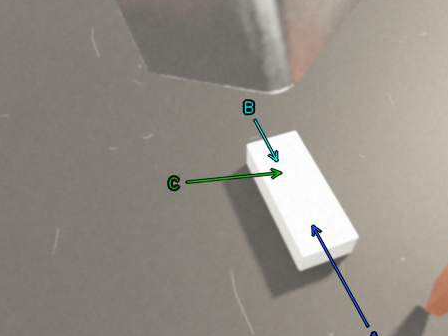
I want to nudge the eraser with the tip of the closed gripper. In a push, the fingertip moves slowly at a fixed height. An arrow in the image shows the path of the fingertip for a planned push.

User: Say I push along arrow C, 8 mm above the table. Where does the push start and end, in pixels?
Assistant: From (187, 182) to (280, 172)

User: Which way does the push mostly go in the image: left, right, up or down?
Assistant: right

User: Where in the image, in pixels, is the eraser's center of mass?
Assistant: (297, 196)

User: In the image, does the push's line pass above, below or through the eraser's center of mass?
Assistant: Above it

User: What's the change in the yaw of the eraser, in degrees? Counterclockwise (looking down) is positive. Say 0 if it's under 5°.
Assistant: -23
